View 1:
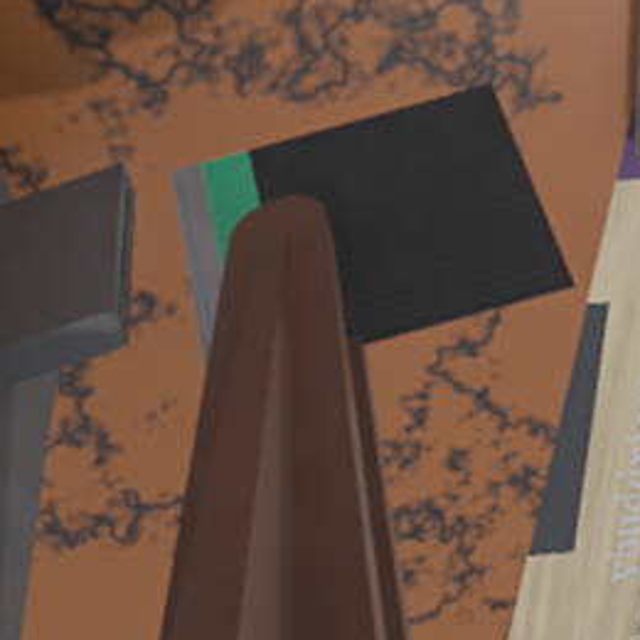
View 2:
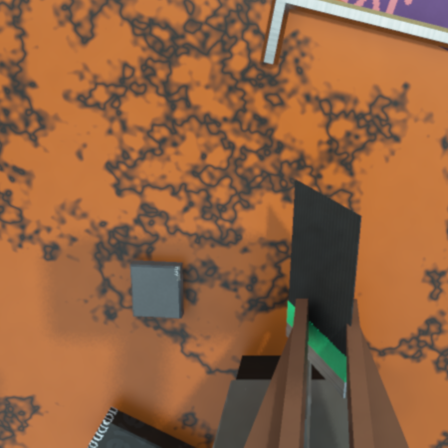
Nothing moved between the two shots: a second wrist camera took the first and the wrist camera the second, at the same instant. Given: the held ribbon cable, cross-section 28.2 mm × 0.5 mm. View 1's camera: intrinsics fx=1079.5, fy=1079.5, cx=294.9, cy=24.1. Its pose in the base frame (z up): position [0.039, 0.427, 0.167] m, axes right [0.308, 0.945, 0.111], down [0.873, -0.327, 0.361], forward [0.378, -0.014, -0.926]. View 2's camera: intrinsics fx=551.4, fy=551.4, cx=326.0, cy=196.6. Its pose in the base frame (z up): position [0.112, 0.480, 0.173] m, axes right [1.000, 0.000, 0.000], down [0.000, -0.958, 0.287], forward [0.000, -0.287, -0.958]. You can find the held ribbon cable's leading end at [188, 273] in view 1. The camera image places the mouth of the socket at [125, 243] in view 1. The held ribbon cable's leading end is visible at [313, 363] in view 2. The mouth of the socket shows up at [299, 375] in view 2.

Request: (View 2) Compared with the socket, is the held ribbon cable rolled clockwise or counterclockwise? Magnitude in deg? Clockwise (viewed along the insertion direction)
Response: 30 degrees counterclockwise

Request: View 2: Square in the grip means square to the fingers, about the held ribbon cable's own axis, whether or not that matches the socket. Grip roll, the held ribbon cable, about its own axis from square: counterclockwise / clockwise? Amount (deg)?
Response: 30 degrees counterclockwise

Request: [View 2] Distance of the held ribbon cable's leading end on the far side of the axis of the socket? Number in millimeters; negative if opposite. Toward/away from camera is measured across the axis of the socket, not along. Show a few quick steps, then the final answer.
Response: View 2: leading end at [313, 363], socket at [299, 375]
View 1: leading end at [188, 273], socket at [125, 243]
Let g be the gap along the axis, d the offset away from view 2's camera, and s the offset to the right in view 2
s ≈ 3.5 mm
In view 2 it looks 2.5 mm out along the axis: 0.82 g + 0.57 d - 0.01 s = 2.5
In view 1 it looks 5.7 mm across the axis (down is positive): -0.54 d + 0.84 s = 5.7
Solving: g = 6.6 mm, d = -5.1 mm
So: -5.1

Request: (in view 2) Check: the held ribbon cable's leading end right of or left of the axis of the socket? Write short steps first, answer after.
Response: Leading end at [313, 363], socket at [299, 375]
Gap along the axis ≈ 6.6 mm
Pushed straight in, it lands at [313, 387]
Its miss has a component of 14.0 px right
Scale that way ≈ 4.06 px/mm
Offset = 14.0 / 4.06 = 3.4 mm
So: Right
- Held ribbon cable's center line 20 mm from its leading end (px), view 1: [352, 227]
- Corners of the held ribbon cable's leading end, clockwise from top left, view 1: [171, 175], [172, 177], [208, 383], [207, 382]
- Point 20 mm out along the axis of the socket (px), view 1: [281, 189]
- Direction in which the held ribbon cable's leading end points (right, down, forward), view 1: [-0.96, 0.27, -0.01]
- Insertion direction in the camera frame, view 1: [-0.94, 0.33, 0.01]
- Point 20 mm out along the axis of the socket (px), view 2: [297, 303]
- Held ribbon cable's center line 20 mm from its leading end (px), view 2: [318, 287]
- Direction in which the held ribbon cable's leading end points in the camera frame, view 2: [-0.07, 0.96, 0.29]
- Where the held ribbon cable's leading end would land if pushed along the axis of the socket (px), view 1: [135, 291]
